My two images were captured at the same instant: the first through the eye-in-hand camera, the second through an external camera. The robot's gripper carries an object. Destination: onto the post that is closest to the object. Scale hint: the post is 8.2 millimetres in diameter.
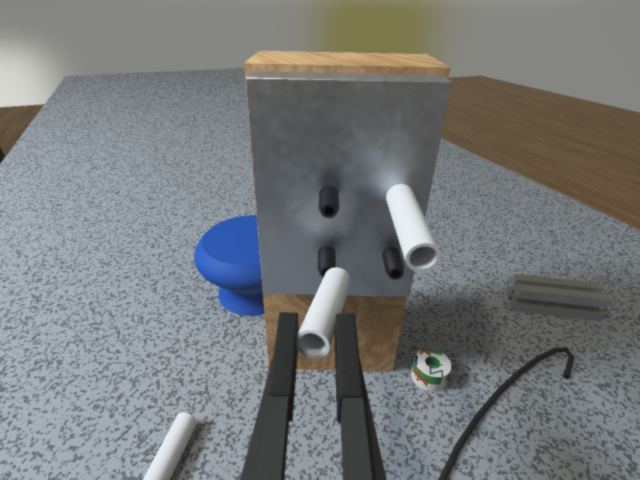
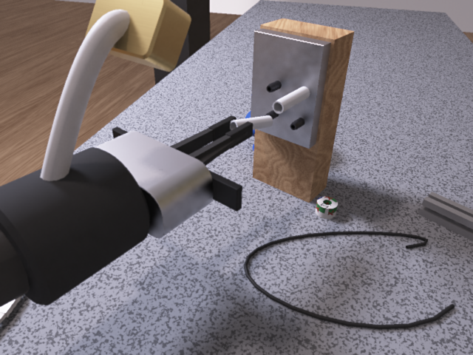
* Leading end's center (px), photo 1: (337, 279)
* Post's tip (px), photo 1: (326, 272)
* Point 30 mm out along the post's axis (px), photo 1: (327, 323)
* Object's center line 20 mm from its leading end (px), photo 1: (327, 304)
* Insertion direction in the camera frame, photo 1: [0.01, -0.55, 0.84]
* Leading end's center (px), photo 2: (269, 121)
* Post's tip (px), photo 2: (267, 117)
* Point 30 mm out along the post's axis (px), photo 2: (248, 128)
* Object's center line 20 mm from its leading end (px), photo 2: (253, 123)
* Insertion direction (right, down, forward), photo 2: [0.62, -0.43, 0.66]
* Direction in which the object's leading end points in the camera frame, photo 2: [0.77, -0.19, 0.61]
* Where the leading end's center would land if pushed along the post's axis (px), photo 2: (271, 120)
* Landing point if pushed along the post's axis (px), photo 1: (337, 274)
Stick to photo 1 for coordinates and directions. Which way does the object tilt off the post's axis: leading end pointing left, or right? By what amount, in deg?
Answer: 12.0° right
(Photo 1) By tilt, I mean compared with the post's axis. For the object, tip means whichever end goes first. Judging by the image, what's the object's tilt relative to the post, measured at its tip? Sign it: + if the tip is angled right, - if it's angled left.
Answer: 12.0°
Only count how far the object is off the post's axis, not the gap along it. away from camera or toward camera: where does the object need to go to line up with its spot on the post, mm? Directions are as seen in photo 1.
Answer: toward camera, 1.2 mm
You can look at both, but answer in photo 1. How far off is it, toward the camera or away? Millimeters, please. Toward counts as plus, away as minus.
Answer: -1.2 mm
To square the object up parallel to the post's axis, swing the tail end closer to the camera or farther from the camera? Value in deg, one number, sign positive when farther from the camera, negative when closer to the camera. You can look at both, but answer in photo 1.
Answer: 10.5
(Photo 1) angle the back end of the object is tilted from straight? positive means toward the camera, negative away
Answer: +10.5°
